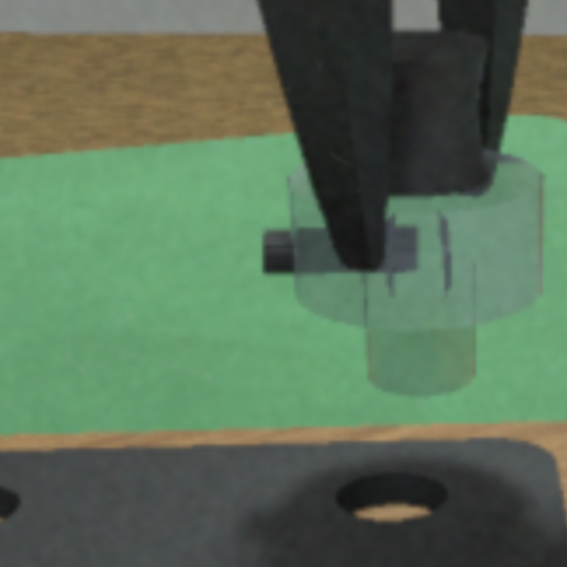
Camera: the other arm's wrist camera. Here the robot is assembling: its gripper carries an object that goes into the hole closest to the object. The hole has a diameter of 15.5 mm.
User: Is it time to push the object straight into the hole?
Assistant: No. Move the object 4.7 mm left and 13.8 mm toward the camera. Then guide it straight in.
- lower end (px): (421, 377)
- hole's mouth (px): (391, 495)
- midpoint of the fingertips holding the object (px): (421, 229)
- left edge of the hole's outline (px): (335, 497)
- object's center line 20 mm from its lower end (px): (417, 236)
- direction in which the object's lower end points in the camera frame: [0.01, 0.86, 0.51]
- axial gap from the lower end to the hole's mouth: 11.6 mm
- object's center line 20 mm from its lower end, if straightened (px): (417, 236)
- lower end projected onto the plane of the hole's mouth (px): (424, 454)
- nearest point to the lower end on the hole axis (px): (388, 415)
